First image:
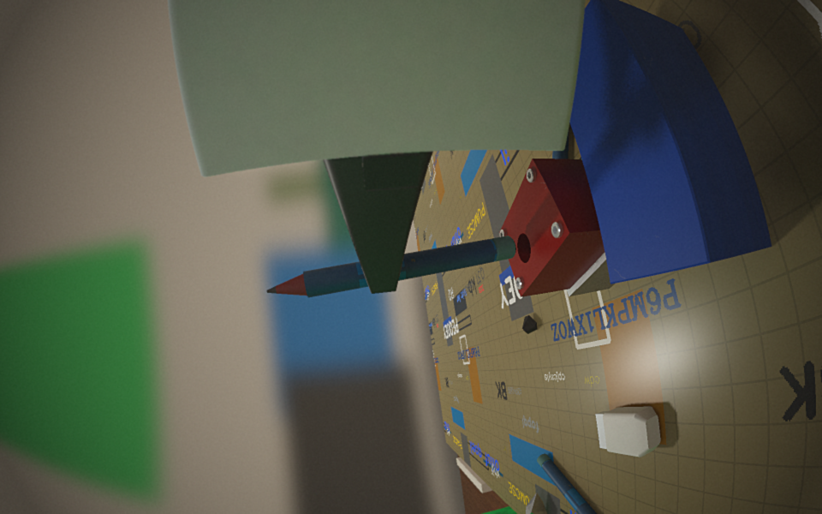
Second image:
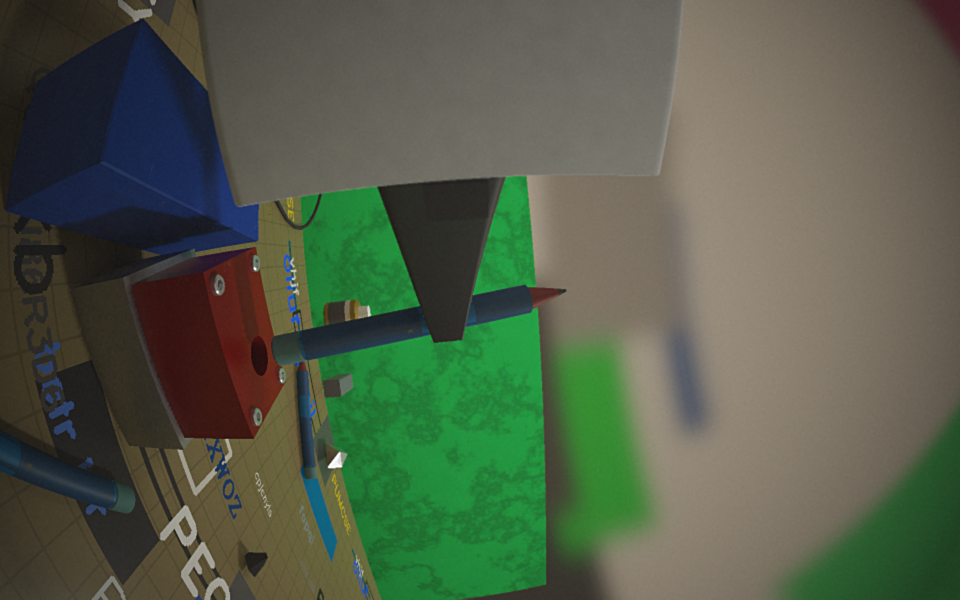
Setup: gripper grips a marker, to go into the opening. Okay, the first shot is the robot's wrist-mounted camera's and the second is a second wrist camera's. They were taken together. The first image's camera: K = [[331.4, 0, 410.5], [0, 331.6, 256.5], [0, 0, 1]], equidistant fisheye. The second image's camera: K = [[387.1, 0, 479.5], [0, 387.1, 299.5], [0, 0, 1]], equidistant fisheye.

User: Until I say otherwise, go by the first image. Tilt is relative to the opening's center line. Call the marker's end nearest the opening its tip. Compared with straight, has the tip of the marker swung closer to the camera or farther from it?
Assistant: farther
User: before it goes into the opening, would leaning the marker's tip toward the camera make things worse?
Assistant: no
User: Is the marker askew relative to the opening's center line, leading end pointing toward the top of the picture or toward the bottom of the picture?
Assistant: up
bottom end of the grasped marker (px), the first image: (511, 246)
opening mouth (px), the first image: (523, 248)
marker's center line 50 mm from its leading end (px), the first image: (412, 265)
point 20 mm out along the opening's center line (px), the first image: (486, 251)
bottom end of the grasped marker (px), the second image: (275, 351)
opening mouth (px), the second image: (259, 355)
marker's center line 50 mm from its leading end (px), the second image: (406, 324)
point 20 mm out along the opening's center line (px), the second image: (308, 352)
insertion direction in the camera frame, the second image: [-0.99, 0.10, -0.12]
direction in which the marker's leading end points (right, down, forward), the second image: [-0.96, 0.20, -0.22]
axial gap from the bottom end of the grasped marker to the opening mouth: 7.5 mm
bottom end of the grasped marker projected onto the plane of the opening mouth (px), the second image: (258, 352)
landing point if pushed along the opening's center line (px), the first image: (524, 245)
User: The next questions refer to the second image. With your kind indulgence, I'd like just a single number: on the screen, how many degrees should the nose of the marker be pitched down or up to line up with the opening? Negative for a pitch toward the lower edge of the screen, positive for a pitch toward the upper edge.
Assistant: +6.3°
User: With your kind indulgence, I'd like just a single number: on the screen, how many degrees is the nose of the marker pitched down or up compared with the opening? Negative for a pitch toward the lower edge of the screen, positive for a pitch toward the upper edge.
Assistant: -6.3°
